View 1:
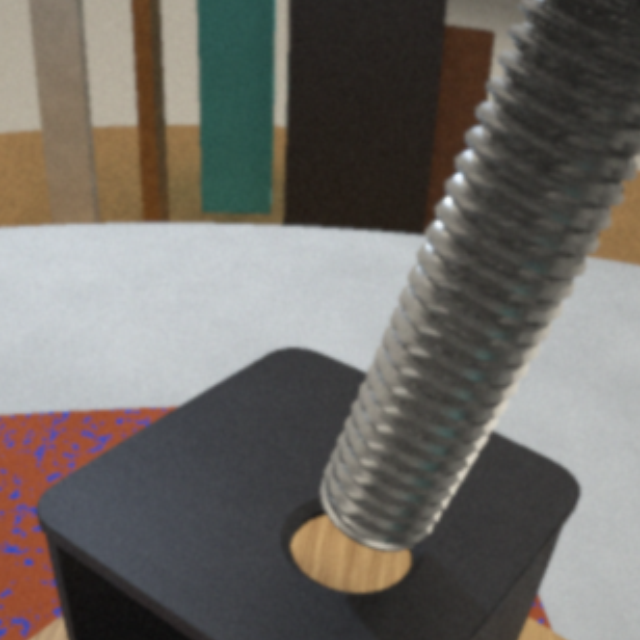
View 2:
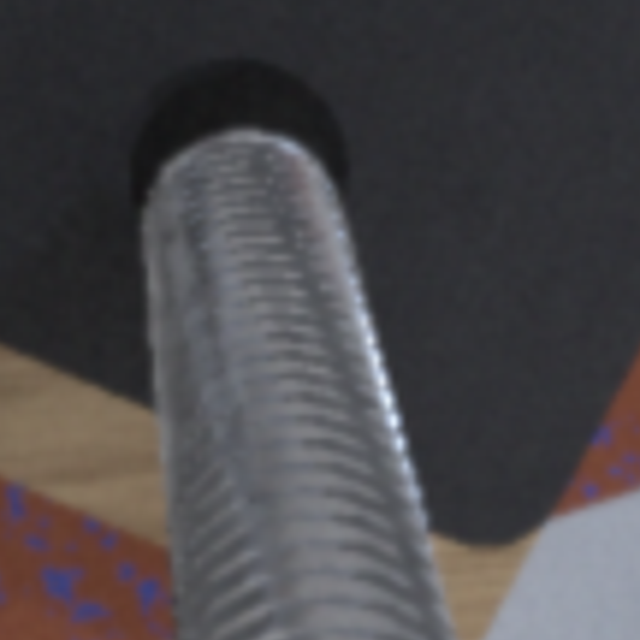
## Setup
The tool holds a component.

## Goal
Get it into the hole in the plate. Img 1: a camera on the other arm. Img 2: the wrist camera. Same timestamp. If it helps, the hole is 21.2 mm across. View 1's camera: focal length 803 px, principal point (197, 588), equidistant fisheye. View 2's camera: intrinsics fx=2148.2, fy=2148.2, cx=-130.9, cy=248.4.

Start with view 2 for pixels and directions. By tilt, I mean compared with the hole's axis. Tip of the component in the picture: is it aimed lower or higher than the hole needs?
higher
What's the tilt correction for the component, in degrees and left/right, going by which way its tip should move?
5° left
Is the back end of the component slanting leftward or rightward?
It slants leftward.
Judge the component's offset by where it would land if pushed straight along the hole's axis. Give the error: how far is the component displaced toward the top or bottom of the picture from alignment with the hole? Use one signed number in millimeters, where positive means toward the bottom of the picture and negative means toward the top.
+2.7 mm
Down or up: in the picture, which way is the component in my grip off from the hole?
down
